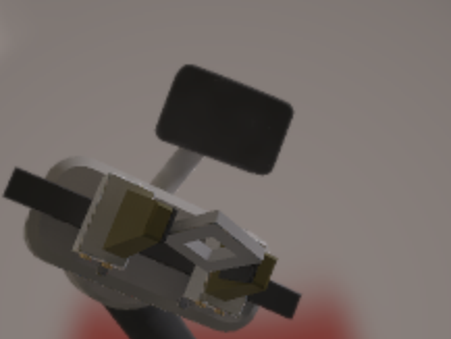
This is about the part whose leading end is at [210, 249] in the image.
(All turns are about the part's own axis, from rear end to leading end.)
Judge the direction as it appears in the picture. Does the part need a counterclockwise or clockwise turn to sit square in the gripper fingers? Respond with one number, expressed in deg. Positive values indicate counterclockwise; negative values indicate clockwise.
21.1
